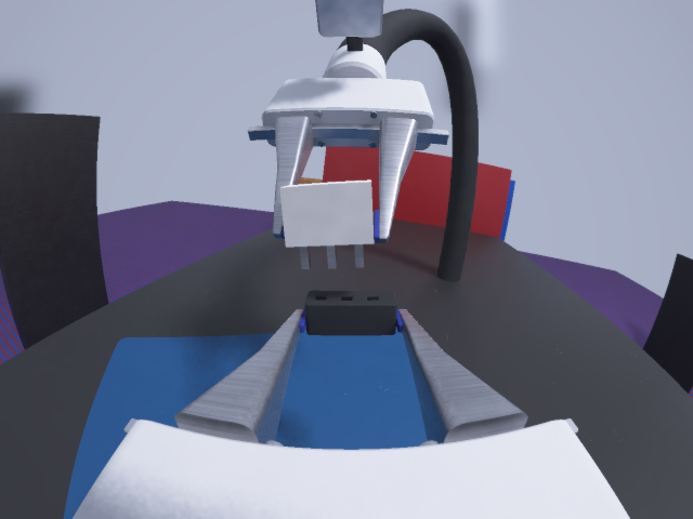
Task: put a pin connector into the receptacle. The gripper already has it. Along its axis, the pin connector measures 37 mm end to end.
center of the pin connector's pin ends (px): (332, 267)
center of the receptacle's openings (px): (346, 297)
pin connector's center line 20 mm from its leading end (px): (329, 222)
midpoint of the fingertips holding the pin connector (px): (329, 238)
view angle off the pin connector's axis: 72°
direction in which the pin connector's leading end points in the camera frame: [0.05, 0.96, 0.28]
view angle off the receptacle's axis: 66°
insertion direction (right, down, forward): [0.00, 0.96, 0.28]
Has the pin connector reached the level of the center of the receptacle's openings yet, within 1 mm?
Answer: no
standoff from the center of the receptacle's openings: 15 mm
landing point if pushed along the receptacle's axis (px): (333, 298)
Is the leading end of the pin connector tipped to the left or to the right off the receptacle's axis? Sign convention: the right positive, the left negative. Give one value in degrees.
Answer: 3
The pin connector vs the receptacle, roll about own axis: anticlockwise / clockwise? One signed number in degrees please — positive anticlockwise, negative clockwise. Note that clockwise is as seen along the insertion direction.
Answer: -4
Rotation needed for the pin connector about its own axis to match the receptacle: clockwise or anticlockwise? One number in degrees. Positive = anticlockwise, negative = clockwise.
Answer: 4
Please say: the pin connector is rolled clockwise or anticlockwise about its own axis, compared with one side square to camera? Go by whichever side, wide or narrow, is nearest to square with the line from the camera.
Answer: clockwise
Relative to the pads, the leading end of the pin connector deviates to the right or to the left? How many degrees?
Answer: right, 5°
